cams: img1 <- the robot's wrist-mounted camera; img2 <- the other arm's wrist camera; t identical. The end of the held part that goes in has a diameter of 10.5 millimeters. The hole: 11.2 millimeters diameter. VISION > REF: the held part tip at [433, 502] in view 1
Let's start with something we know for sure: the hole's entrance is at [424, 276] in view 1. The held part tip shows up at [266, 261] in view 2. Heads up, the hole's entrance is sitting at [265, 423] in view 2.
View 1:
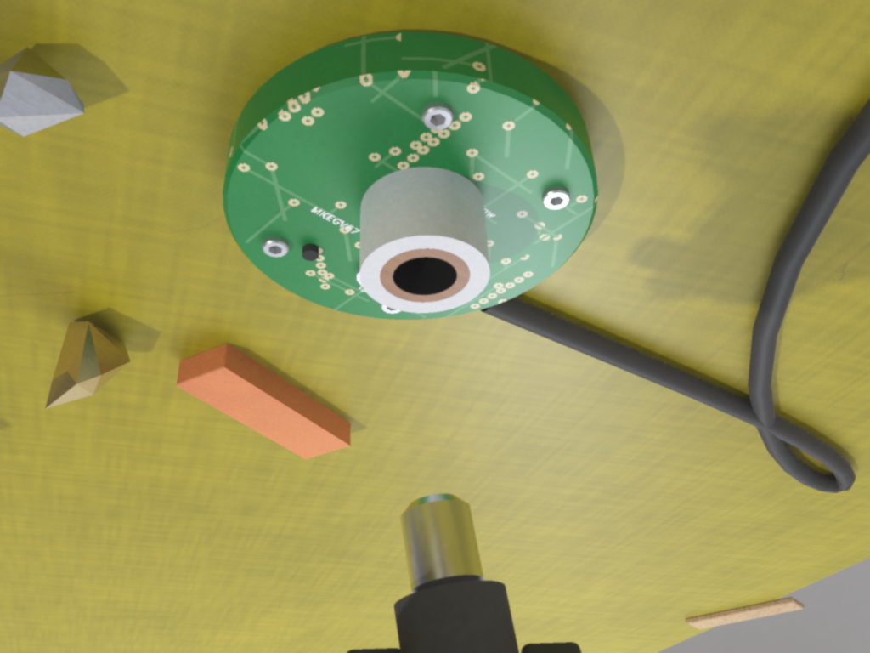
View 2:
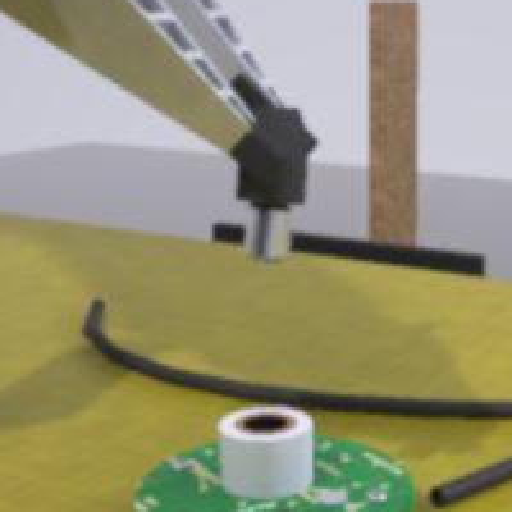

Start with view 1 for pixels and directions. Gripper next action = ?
Tilt the held part's tail end 7 degrees left and 3 degrees towards the camera, pivoting on its tip. Shift the held part 1 mm towards the camera. Then guide it straight in.
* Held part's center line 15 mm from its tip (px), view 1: [451, 604]
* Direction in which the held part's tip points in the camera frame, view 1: [-0.17, -0.86, 0.49]
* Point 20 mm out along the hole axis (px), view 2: [263, 345]
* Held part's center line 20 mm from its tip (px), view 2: [271, 175]
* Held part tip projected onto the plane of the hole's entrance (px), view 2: [271, 423]
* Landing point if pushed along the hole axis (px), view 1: [425, 281]
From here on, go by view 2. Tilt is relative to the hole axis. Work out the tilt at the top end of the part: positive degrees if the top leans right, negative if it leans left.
+5°
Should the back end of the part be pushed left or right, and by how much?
Left, 5°
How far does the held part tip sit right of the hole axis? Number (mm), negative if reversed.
1
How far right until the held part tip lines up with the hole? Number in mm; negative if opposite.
-1
